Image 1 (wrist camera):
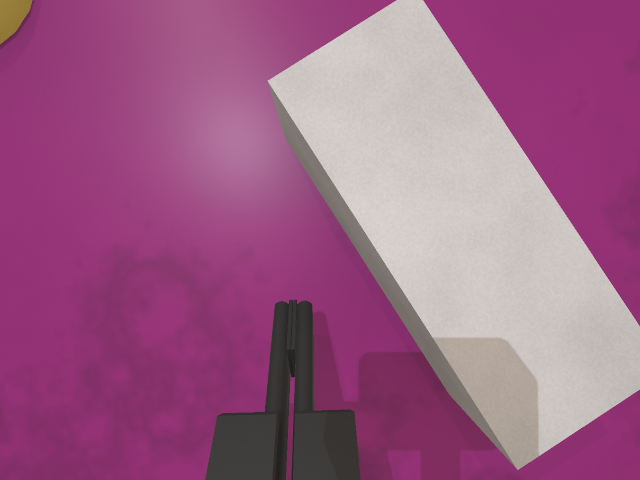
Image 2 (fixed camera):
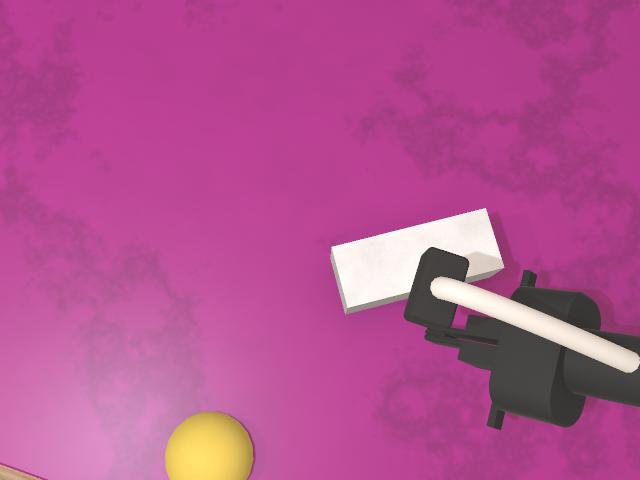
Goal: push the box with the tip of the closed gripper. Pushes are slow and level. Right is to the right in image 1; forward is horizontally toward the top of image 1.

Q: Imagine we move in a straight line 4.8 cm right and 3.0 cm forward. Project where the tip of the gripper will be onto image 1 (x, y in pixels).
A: [422, 234]

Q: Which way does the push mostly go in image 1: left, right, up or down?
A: right

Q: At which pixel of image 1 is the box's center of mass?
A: [435, 229]

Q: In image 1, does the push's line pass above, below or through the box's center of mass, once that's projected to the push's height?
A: Through it

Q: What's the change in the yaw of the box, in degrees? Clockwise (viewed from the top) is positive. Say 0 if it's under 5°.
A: 0

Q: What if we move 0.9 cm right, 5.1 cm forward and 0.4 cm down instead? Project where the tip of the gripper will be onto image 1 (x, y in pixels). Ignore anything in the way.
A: [319, 181]
